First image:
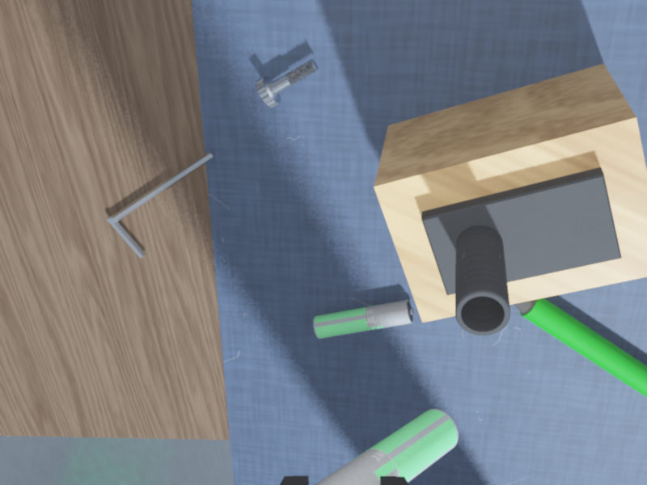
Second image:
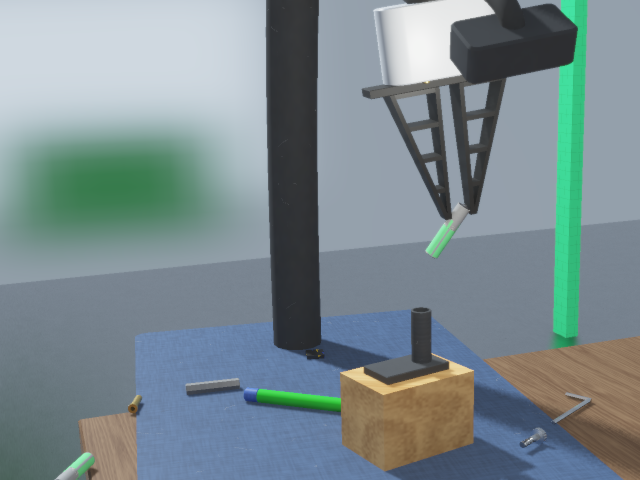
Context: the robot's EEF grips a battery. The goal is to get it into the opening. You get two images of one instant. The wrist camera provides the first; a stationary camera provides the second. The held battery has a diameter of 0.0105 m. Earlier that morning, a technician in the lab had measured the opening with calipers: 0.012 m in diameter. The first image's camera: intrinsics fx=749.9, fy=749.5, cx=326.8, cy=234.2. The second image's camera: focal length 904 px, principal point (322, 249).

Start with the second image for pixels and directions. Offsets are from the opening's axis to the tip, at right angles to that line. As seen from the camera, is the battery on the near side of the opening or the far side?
far
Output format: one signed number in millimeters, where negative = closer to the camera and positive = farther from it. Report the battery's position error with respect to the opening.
10
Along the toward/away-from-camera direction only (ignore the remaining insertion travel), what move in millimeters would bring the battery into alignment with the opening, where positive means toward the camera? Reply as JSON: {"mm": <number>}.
{"mm": 10}
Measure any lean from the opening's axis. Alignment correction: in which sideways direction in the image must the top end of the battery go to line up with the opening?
Left
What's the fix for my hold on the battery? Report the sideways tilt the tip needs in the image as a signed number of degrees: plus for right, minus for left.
34°
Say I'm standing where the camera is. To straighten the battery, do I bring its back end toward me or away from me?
Away
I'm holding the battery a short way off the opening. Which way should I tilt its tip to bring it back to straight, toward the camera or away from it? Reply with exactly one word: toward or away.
toward
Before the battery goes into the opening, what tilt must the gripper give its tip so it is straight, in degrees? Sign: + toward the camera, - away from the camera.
+3°
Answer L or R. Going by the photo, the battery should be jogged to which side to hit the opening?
L
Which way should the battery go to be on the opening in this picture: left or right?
left
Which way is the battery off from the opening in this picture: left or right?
right
